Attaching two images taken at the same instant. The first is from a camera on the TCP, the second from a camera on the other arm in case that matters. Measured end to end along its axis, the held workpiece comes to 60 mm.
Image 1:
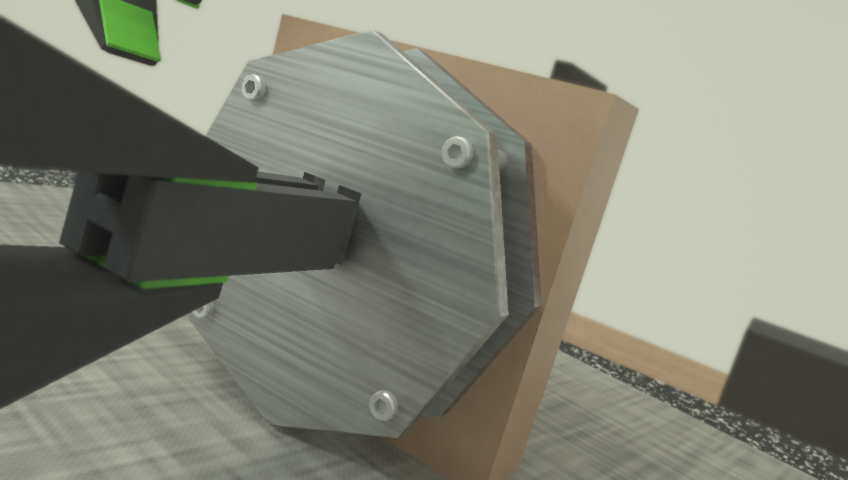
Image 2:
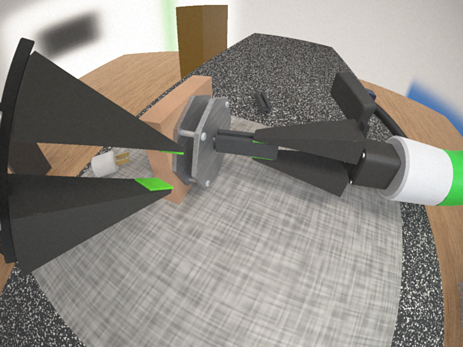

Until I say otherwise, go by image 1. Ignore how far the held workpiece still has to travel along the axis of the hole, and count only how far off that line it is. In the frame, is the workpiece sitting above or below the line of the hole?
Below
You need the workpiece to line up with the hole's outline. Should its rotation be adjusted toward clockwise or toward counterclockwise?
It should be adjusted toward counterclockwise.
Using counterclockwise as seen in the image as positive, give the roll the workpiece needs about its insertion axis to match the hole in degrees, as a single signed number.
2
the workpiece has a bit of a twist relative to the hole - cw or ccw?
cw
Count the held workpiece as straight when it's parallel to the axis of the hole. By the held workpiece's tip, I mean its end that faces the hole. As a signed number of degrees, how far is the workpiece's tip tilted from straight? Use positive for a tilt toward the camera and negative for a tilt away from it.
-5°
